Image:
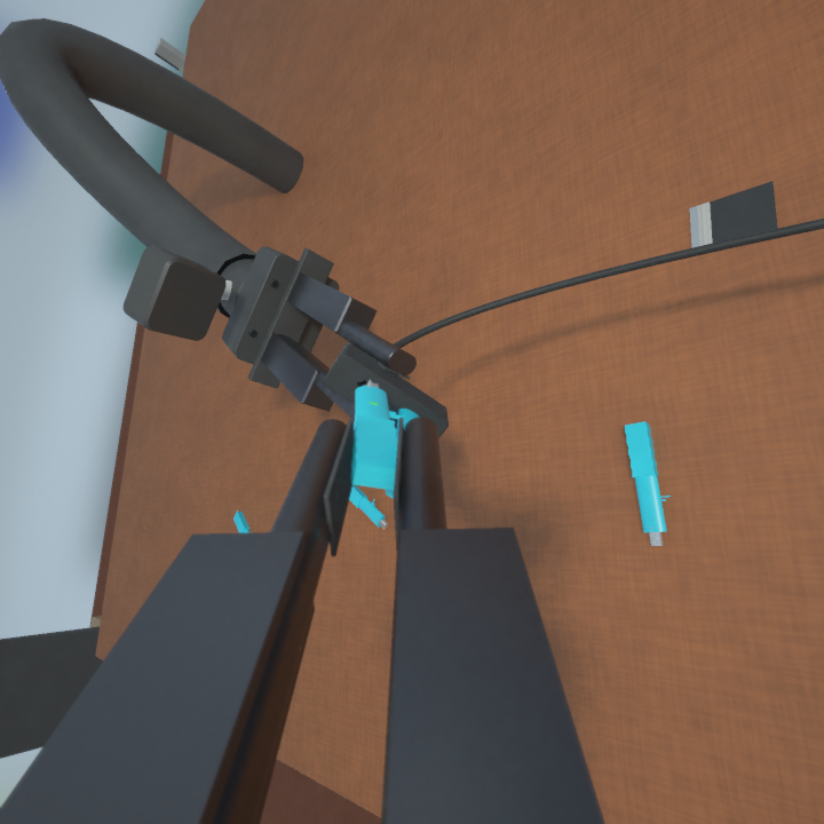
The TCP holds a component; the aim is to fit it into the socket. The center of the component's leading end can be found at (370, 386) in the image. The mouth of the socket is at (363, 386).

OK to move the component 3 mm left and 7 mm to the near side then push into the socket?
Not yet. That move goes the wrong way. Swing the component's rear end 6 deg left and 3 deg to the far side, pivoting on its tip. Roll it 22 deg clockwise, as seen from its rear end. Move the component 3 mm left and 7 mm to the far side. Then push it straight in.
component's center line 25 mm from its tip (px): (372, 412)
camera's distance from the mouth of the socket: 19.4 cm
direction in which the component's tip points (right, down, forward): [-0.10, -0.38, 0.92]
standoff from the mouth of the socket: 16 mm
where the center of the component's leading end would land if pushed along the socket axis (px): (374, 372)
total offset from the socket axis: 8 mm
